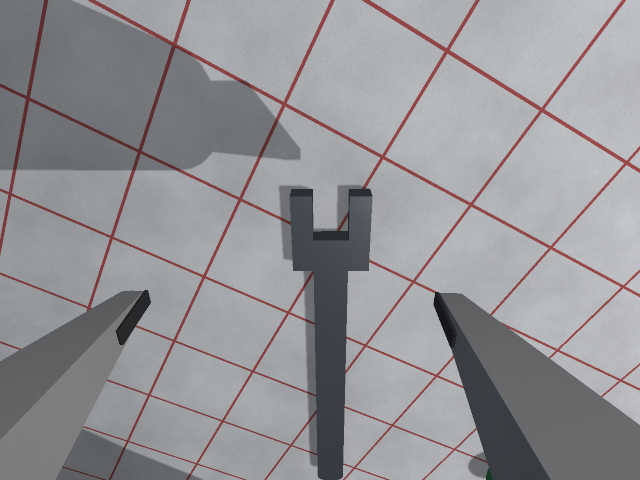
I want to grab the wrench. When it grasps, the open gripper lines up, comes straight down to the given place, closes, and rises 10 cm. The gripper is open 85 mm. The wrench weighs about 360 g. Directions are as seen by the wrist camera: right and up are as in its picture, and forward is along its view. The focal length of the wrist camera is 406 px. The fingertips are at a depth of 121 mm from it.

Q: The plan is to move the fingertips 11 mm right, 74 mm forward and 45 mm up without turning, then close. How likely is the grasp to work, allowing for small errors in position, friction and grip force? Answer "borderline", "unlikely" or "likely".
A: unlikely
